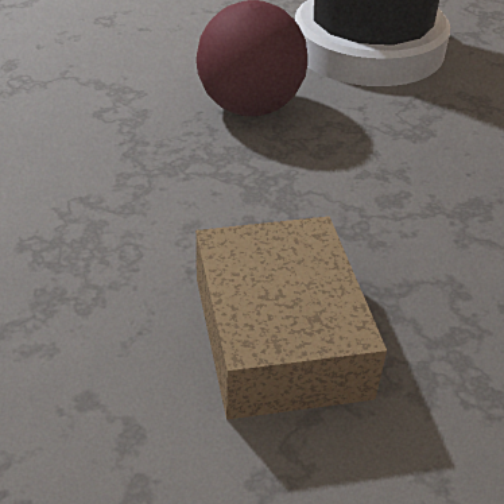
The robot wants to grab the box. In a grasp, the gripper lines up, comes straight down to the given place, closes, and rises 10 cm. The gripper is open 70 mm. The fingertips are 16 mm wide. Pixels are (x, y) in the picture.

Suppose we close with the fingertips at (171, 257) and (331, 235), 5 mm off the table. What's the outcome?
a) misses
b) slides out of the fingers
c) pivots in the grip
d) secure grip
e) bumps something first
a
